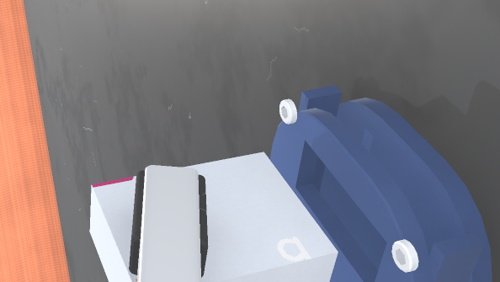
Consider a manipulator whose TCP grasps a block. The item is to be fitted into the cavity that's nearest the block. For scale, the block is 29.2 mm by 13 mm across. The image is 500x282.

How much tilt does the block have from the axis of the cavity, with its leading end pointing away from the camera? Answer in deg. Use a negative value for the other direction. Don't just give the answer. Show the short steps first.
If it were straight, the block would be seen about 65° from end-on
It's seen about 63° from end-on
Its back end leans 65 - 63 = 2° closer to the camera, so its leading end points farther from the camera
Answer: 2
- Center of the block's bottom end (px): (292, 221)
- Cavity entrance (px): (336, 212)
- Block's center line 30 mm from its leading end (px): (153, 253)
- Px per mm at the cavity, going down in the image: 5.0
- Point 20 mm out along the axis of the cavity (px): (249, 234)
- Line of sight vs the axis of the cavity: 62°
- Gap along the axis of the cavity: 10.3 mm
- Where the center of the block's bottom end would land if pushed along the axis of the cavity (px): (336, 210)
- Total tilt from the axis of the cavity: 3°
